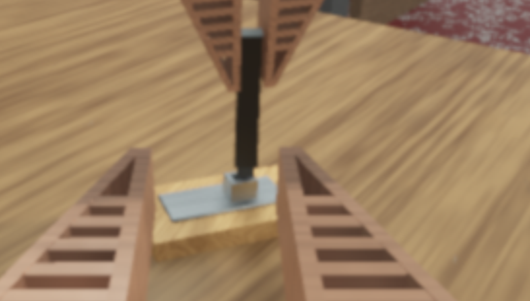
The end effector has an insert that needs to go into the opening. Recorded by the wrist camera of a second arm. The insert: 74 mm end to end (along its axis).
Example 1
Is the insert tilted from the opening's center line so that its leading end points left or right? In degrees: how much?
Right, 1°
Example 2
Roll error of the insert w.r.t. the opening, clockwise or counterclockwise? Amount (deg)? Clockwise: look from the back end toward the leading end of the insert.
Unclear from this view: probably between 61° clockwise and 5° clockwise. A closer look or another angle would help.
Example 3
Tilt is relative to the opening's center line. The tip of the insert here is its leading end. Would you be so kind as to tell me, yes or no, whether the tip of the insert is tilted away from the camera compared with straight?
Yes
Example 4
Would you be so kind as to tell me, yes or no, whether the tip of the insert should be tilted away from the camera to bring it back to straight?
No
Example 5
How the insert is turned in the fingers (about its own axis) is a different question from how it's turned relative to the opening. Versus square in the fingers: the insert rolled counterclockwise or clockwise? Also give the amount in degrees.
Can't tell exactly from this view: somewhere between 25° clockwise and 30° counterclockwise. A closer look or another angle would help.
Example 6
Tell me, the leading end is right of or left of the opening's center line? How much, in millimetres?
Right, 2.1 mm
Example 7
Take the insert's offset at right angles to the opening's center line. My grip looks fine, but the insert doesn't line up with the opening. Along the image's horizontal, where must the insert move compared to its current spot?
To the left of it.
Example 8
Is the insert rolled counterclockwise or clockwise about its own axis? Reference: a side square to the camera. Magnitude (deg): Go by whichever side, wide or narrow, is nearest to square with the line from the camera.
Hard to tell from this view: probably between 21° clockwise and 34° counterclockwise. A closer look or another angle would help.
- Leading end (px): (245, 174)
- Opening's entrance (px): (240, 176)
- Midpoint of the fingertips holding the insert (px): (247, 76)
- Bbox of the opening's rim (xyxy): [230, 172, 250, 180]
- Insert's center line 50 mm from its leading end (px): (248, 84)
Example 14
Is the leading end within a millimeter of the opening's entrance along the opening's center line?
Yes
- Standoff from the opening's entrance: 0.9 mm
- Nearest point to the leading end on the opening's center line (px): (240, 174)
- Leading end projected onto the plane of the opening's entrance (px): (245, 175)
